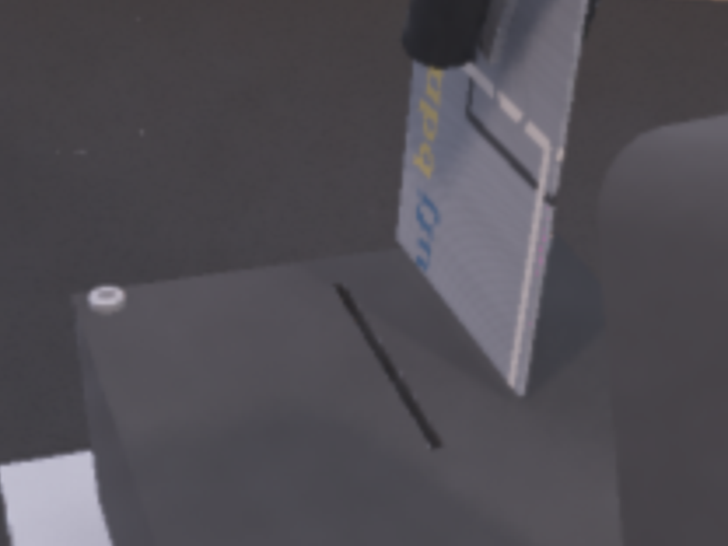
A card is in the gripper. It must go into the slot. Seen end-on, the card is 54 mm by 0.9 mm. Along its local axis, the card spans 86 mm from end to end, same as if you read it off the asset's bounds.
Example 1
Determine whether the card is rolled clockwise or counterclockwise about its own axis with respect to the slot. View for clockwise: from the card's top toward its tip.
Counterclockwise
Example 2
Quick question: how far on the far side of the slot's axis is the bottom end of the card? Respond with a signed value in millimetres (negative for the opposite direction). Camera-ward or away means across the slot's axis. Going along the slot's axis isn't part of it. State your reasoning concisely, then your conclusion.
Tip at (455, 312), slot at (384, 359)
Gap along the axis ≈ 2.7 mm
Pushed straight in, it lands at (455, 326)
Its miss has a component of 34.2 px away from the camera
Scale that way ≈ 2.99 px/mm
Offset = 34.2 / 2.99 = 11.4 mm
Answer: 11.4
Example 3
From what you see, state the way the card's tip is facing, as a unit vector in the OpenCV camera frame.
[-0.08, 0.77, 0.63]
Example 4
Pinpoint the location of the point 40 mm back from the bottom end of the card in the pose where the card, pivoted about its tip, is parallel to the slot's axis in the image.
(464, 85)
